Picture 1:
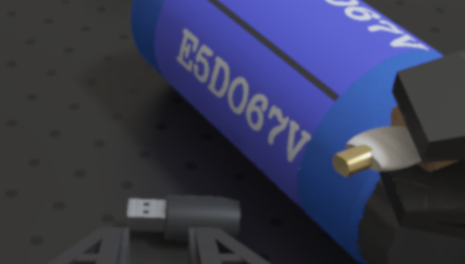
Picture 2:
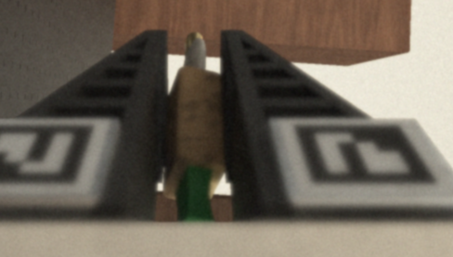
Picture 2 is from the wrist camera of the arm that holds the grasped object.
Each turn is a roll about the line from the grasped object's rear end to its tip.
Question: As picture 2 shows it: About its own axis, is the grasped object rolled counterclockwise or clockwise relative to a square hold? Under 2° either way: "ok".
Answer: Clockwise
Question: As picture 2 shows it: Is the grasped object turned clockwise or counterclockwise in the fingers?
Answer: Clockwise
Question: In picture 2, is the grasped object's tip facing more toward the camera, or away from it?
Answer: Away
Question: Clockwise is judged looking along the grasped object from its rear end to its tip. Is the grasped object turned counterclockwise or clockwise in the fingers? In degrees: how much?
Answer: Clockwise, 16.3°
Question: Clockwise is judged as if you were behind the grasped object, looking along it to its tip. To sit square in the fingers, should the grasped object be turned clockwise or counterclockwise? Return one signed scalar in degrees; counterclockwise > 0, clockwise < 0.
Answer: 16.3
